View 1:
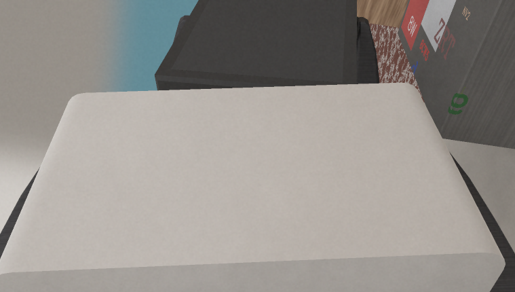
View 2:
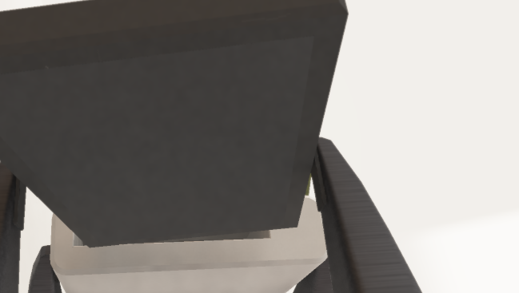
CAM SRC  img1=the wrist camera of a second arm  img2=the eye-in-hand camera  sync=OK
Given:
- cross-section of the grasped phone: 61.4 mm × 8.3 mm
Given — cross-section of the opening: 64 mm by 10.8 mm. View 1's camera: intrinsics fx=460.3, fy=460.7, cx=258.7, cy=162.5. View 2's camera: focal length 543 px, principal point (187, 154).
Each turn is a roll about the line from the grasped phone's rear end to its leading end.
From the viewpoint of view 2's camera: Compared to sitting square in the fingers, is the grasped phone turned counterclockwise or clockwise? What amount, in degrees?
0 degrees
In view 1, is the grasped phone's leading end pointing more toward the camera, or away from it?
toward
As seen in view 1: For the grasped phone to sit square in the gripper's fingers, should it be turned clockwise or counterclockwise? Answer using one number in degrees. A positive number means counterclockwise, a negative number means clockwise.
0
